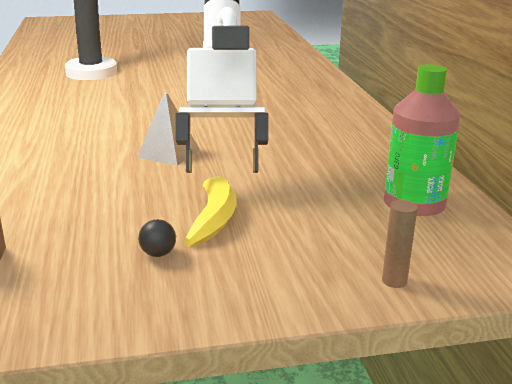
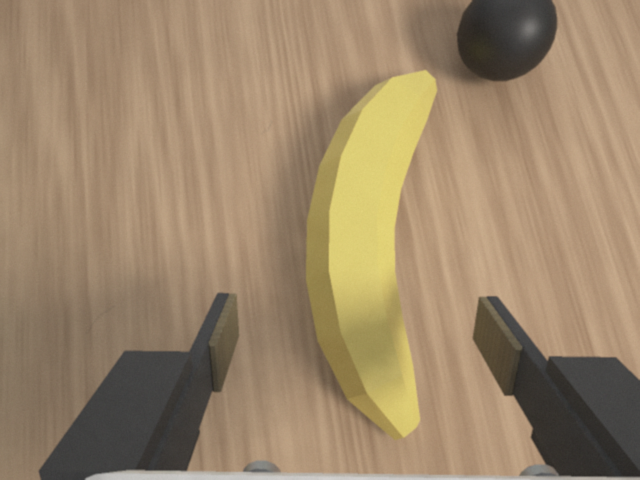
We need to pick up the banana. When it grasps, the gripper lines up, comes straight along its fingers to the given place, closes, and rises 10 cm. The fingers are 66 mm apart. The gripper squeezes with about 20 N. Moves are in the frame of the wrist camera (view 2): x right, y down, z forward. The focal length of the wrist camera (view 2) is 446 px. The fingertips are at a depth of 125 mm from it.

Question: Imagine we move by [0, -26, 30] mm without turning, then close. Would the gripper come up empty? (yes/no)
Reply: no

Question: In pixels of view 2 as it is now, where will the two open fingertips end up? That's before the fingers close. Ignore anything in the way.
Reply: [253, 224] and [444, 226]

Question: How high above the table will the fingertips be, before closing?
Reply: 13 mm
